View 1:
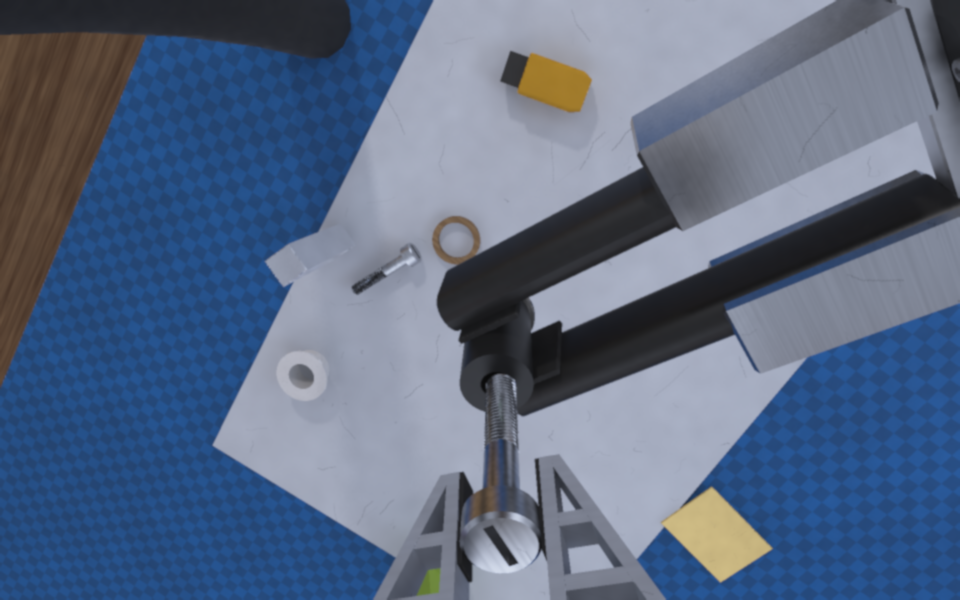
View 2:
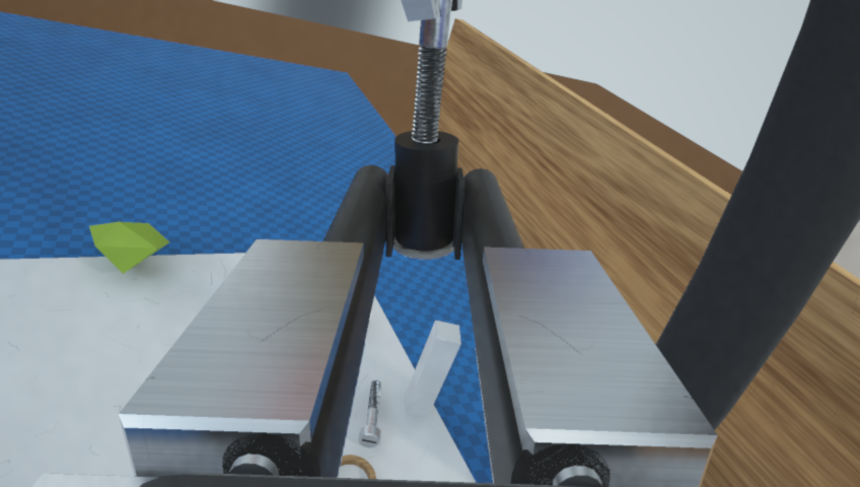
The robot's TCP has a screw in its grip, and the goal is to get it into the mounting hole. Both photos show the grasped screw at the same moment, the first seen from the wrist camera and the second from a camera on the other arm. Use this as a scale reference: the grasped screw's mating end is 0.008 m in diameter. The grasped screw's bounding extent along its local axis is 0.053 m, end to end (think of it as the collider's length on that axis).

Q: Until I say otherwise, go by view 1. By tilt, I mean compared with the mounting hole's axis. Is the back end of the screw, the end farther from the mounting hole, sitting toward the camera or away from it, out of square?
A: Toward the camera
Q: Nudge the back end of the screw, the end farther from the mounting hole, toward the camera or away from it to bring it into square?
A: Away from it
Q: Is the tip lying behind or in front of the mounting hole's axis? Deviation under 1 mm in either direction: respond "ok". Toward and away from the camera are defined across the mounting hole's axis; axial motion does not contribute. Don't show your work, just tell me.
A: ok
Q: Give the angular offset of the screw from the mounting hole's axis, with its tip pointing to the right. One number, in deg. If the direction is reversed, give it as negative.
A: -1
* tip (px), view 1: [501, 386]
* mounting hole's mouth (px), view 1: [496, 384]
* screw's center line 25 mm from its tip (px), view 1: [501, 447]
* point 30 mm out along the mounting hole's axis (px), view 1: [493, 468]
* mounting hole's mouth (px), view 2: [426, 139]
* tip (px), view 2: [424, 139]
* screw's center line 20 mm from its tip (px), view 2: [430, 71]
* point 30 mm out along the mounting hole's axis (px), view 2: [429, 32]
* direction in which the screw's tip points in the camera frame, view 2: [-0.08, 0.83, 0.55]
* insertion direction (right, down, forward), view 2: [-0.02, 0.87, 0.50]
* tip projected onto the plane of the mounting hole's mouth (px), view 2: [424, 140]
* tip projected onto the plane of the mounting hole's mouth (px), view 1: [501, 384]
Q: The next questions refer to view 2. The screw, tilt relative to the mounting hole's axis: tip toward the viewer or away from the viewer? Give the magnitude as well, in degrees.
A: away, 3°
